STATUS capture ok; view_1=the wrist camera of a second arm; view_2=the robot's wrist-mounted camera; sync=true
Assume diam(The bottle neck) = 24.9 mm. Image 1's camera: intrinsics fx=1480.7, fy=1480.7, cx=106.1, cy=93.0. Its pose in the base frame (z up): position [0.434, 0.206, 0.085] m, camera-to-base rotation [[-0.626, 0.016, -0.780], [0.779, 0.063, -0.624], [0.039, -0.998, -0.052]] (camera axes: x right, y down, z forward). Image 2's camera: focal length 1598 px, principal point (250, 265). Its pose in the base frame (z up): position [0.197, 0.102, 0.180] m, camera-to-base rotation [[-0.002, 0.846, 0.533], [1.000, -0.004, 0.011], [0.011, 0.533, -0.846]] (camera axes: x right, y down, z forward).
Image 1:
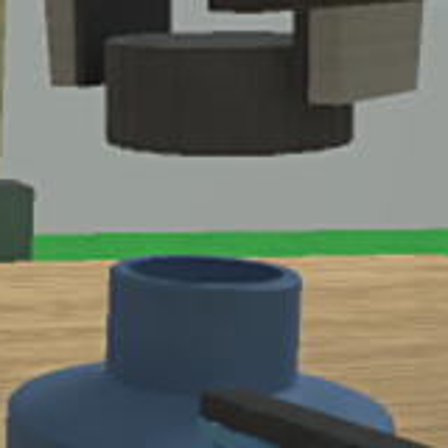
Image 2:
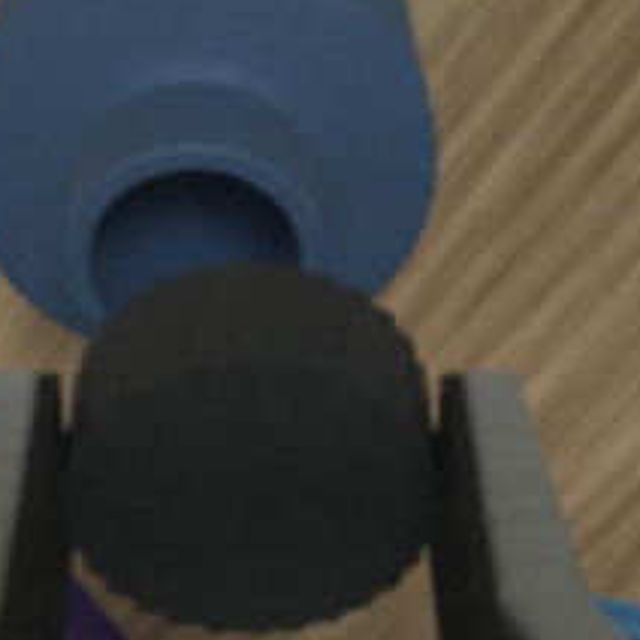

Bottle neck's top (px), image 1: (205, 269)
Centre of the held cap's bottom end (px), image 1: (228, 139)
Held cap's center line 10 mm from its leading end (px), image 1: (228, 59)
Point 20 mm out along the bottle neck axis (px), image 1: (212, 115)
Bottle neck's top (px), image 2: (195, 263)
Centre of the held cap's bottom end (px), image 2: (250, 403)
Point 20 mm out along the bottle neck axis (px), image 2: (191, 390)
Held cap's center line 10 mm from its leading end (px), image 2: (250, 485)
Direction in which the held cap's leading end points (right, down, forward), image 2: [0.00, -0.59, 0.81]
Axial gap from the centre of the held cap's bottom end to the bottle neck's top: 17.4 mm
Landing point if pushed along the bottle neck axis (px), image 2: (248, 293)
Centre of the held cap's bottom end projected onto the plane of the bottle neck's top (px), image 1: (222, 278)

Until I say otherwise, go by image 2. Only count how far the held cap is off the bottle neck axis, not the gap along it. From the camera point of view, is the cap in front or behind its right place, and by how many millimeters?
Behind, 3.3 mm

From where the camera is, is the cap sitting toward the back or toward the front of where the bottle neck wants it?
back

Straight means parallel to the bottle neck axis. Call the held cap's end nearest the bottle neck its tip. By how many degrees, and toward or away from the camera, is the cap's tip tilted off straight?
4.2 degrees, toward the camera.

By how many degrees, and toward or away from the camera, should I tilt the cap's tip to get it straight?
4.2 degrees, away from the camera.

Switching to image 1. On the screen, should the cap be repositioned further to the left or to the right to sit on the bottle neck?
It should be repositioned further to the left.

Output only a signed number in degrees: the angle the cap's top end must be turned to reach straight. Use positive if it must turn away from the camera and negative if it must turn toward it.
3.1

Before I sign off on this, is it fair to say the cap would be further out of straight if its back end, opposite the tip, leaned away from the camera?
No
